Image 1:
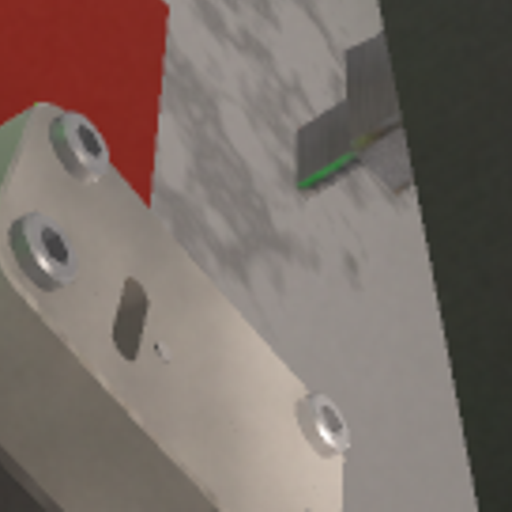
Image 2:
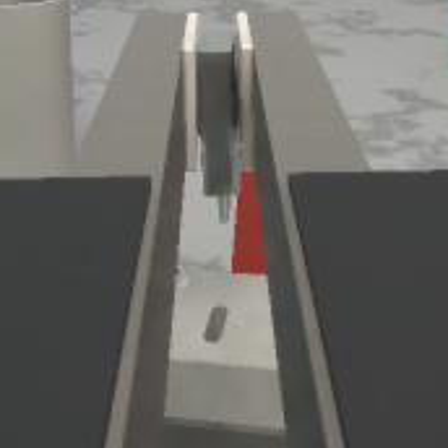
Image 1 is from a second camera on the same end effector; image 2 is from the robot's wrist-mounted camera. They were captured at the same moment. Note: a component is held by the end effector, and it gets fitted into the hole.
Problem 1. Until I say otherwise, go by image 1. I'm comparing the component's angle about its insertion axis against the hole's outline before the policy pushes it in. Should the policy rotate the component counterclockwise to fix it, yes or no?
No.
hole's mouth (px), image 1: x=130, y=318
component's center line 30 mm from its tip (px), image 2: x=217, y=73
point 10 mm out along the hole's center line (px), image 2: x=215, y=276
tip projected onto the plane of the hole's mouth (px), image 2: x=226, y=291
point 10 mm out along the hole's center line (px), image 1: x=222, y=267
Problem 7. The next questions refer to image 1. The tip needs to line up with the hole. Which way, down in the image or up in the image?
down
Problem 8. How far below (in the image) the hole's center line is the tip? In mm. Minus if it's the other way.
-4.4
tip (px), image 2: x=225, y=211
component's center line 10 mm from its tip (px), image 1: x=390, y=108
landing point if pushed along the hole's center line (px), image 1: x=147, y=254
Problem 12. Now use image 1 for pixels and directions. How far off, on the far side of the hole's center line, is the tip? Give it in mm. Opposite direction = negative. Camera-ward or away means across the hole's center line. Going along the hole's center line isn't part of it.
10.3
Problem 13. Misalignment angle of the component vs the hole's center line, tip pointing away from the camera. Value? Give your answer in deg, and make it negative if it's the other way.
2
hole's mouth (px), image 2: x=216, y=323
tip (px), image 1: x=301, y=164
